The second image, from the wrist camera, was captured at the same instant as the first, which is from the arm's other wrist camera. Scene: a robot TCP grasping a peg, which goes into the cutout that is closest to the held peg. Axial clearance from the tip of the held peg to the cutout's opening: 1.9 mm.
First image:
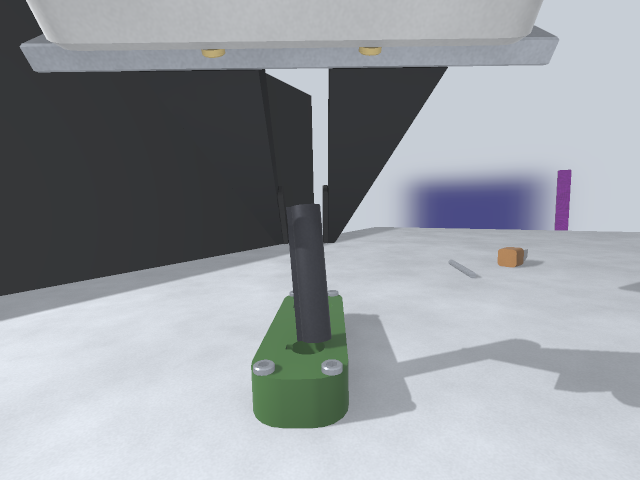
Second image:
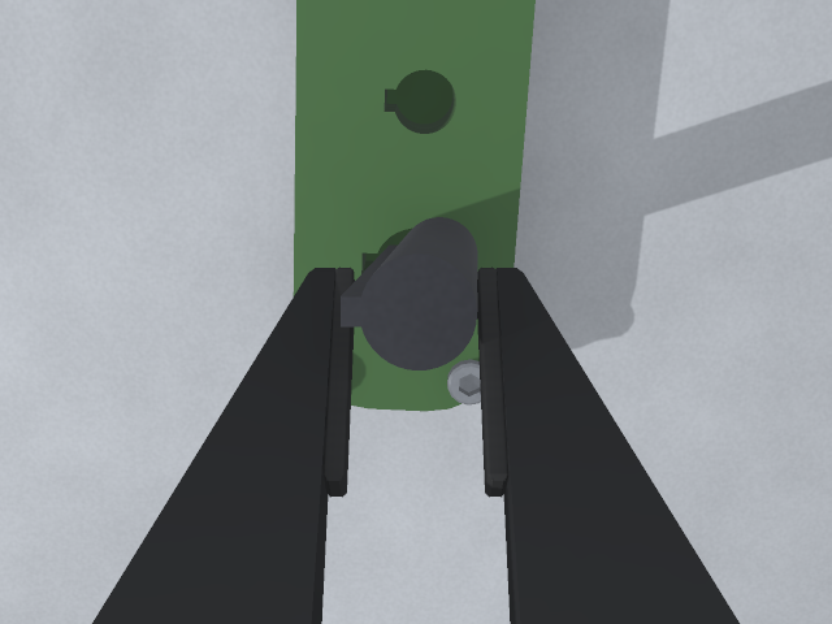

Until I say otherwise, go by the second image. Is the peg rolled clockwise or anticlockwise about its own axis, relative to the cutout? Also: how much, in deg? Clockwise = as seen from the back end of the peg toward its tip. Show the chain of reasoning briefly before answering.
Across its tip, its midline runs from (395, 254) to (483, 255)
Matched to the cutout, that would run from (395, 252) to (483, 258)
So it's rolled about 3° anticlockwise
Answer: anticlockwise, 3°
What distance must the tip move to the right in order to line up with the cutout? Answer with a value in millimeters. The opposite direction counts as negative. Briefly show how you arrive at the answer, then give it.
Tip at (439, 255), cutout at (416, 270)
Gap along the axis ≈ 1.9 mm
Pushed straight in, it lands at (439, 252)
Its miss has a component of 22.7 px to the right
Scale that way ≈ 6.72 px/mm
Offset = 22.7 / 6.72 = 3.4 mm
Answer: -3.4
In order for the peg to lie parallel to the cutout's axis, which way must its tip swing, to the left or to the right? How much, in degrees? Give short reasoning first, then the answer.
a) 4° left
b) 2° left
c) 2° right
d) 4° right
Tip at (439, 255)
50 mm back along its center line: (418, 311)
If it were straight, that would be at (451, 377)
The difference has a component of 33.5 px to the left
At about 10.43 px/mm, that's 33.5 / 10.43 = 3.2 mm
Its back end leans asin(3.2 / 50) = 4° that way, so its tip points to the right
Answer: a
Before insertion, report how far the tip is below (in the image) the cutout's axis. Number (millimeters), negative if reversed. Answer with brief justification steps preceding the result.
Tip at (439, 255), cutout at (416, 270)
Gap along the axis ≈ 1.9 mm
Pushed straight in, it lands at (439, 252)
Its miss has a component of 17.7 px toward the top of the picture
Scale that way ≈ 6.53 px/mm
Offset = 17.7 / 6.53 = 2.7 mm
Answer: -2.7
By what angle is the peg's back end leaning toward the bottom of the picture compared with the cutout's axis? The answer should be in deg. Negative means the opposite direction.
-7
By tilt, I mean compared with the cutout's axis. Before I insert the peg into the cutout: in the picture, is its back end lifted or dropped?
Lifted
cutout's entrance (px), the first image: (307, 346)
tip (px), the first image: (316, 338)
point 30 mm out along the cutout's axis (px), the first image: (305, 267)
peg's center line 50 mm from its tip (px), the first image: (305, 207)
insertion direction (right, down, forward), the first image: [0.02, 0.99, 0.11]
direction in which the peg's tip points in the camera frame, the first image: [0.09, 1.00, -0.02]
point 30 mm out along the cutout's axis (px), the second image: (416, 333)
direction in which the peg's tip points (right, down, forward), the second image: [0.06, -0.17, 0.98]
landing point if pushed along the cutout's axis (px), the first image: (317, 343)
